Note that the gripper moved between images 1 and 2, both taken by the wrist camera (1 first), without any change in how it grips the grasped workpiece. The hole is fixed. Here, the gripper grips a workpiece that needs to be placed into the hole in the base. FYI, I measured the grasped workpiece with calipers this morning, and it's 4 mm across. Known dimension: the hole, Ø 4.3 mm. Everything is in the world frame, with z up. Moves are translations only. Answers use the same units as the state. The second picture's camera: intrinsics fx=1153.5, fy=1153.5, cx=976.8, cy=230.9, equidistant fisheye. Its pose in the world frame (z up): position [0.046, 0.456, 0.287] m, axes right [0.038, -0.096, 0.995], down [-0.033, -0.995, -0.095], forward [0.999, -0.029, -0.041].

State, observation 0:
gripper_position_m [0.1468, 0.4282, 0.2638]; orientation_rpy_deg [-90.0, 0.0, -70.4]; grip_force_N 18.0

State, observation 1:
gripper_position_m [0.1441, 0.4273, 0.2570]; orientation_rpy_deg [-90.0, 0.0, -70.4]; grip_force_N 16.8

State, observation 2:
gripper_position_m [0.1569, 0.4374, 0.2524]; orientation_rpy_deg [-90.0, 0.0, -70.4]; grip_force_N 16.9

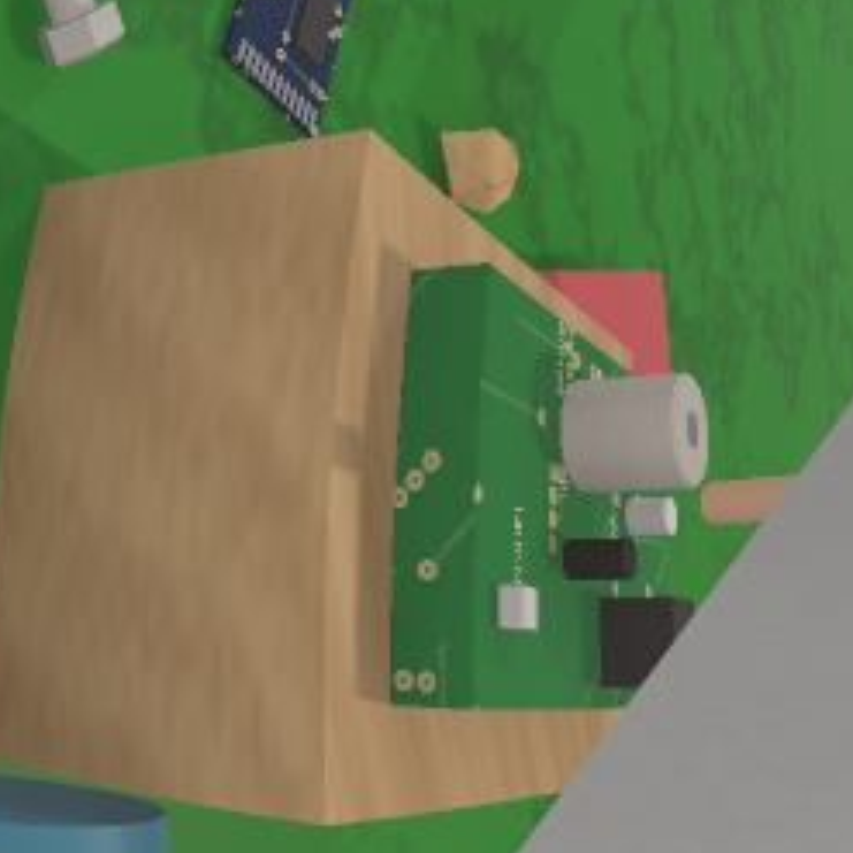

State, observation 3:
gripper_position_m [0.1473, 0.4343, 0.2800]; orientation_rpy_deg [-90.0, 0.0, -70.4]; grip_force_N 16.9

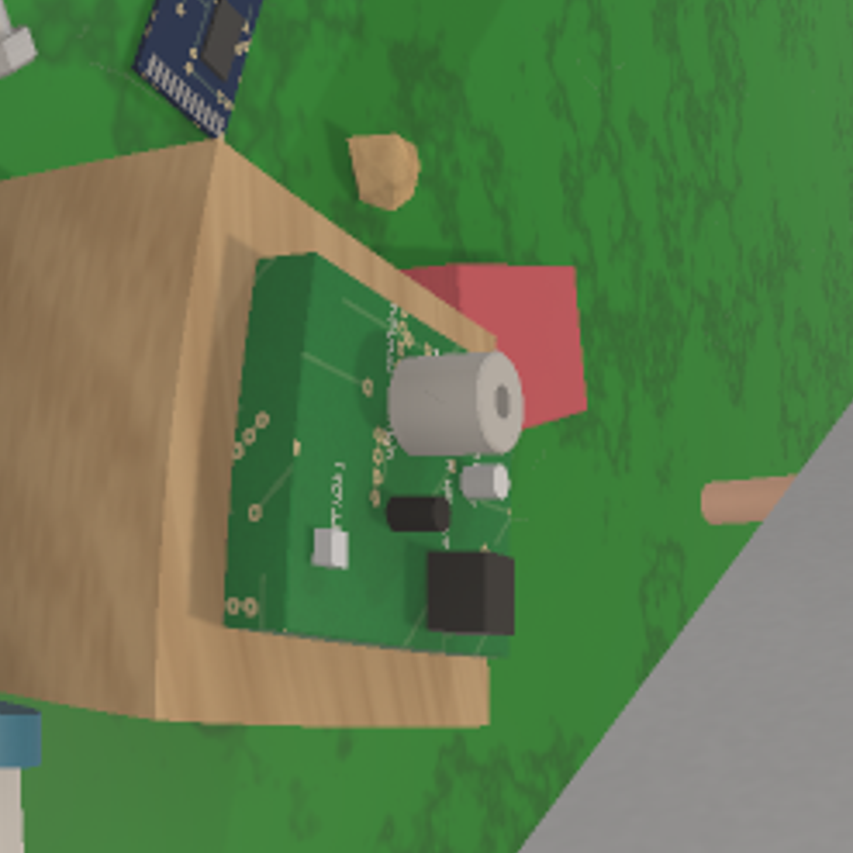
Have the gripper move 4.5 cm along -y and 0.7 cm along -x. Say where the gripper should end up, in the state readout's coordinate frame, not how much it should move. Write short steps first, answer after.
Now at [0.1473, 0.4343, 0.2800]
Move by [-0.0070, -0.0450, 0.0000]
x: 0.1473 - 0.0070 = 0.1403
y: 0.4343 - 0.0450 = 0.3893
z: 0.2800 + 0.0000 = 0.2800
So: [0.1403, 0.3893, 0.2800]

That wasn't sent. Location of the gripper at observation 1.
[0.1441, 0.4273, 0.2570]
